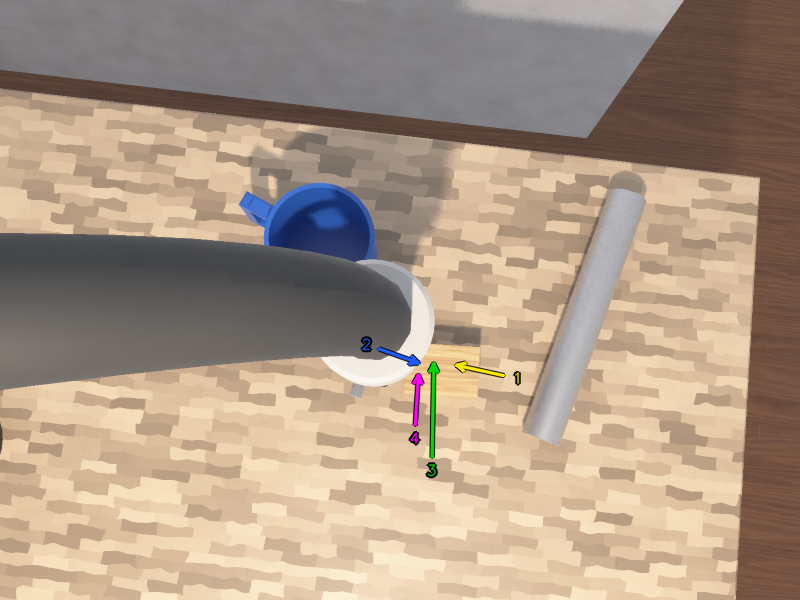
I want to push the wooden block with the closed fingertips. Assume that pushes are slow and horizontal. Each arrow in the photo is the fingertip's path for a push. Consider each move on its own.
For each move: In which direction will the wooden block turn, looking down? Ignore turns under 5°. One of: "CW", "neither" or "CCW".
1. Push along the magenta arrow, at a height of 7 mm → CW
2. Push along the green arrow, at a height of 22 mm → CW
